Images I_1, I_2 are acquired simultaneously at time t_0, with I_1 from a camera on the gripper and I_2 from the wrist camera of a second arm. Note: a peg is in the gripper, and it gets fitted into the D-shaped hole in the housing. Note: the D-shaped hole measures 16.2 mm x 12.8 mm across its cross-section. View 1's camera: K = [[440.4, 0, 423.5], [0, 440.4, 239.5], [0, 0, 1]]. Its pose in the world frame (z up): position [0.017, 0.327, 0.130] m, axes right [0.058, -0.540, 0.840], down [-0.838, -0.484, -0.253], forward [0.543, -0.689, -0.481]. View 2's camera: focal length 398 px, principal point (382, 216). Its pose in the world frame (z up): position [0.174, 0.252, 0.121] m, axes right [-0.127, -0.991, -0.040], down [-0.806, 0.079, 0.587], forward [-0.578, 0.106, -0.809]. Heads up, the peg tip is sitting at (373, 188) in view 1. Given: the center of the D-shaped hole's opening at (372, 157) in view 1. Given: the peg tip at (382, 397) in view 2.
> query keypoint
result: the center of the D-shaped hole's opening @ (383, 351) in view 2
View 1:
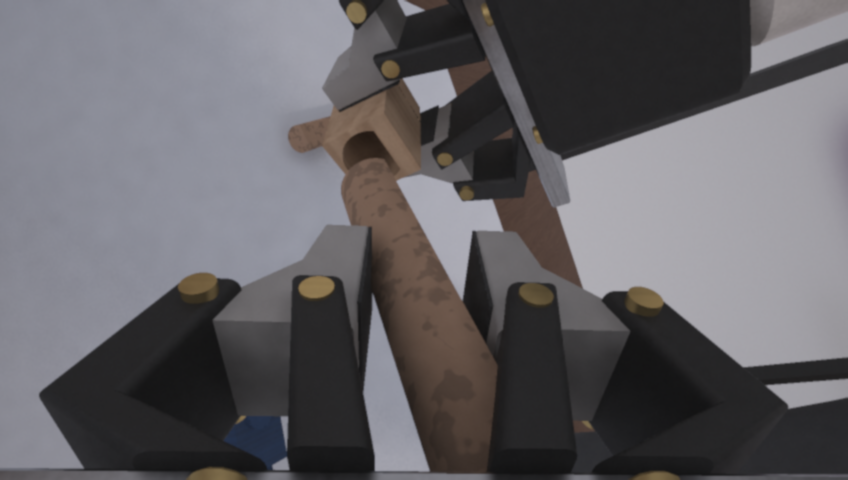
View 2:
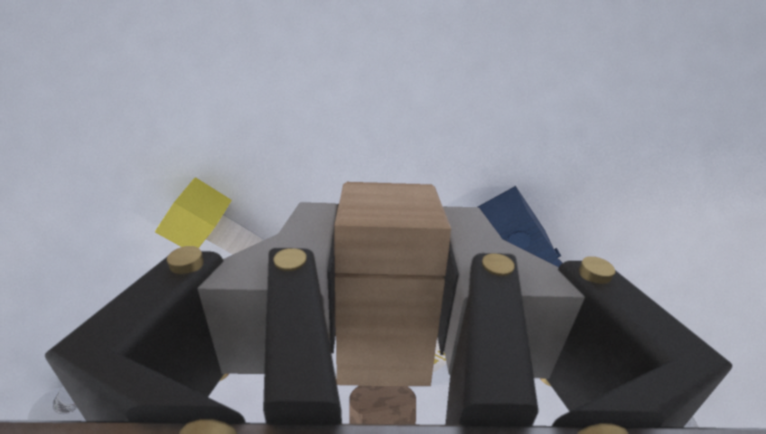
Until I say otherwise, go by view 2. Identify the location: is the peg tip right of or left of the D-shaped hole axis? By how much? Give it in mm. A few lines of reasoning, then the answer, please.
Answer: Tip at (382, 397), D-shaped hole at (383, 351)
Gap along the axis ≈ 13.5 mm
Pushed straight in, it lands at (385, 354)
Its miss has a component of 2.4 px right
Scale that way ≈ 4.49 px/mm
Offset = 2.4 / 4.49 = 0.5 mm
Answer: 0.5 mm right
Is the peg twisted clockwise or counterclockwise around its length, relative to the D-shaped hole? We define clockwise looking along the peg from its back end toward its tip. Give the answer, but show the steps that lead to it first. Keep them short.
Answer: Across its tip, its midline runs from (350, 404) to (413, 391)
Matched to the D-shaped hole, that would run from (349, 398) to (416, 397)
So it's rolled about 18° clockwise
Answer: clockwise
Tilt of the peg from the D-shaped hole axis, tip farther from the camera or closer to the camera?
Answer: farther
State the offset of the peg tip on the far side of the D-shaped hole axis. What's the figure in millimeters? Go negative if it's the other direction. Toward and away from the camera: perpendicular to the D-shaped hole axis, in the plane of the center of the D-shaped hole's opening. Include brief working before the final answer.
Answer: View 2: tip at (382, 397), D-shaped hole at (383, 351)
View 1: tip at (373, 188), D-shaped hole at (372, 157)
Let g be the gap along the axis, d the offset away from view 2's camera, and s the offset to the right in view 2
s ≈ 0.5 mm
In view 2 it looks 10.4 mm out along the axis: 0.72 g - 0.69 d = 10.4
In view 1 it looks 7.2 mm out along the axis: 0.55 g + 0.57 d + 0.61 s = 7.2
Solving: g = 13.5 mm, d = -1.0 mm
Answer: -1.0
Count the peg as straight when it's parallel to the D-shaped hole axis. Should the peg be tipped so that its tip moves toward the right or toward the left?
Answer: Its tip should move toward the right.
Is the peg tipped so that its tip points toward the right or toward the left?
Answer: Its tip points toward the left.
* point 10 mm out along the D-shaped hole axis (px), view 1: (369, 180)
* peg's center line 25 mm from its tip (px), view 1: (399, 246)
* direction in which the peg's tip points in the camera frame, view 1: [-0.30, -0.56, 0.77]
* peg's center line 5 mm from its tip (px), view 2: (382, 417)
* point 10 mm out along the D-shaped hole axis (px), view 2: (381, 383)
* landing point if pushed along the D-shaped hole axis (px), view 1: (376, 157)
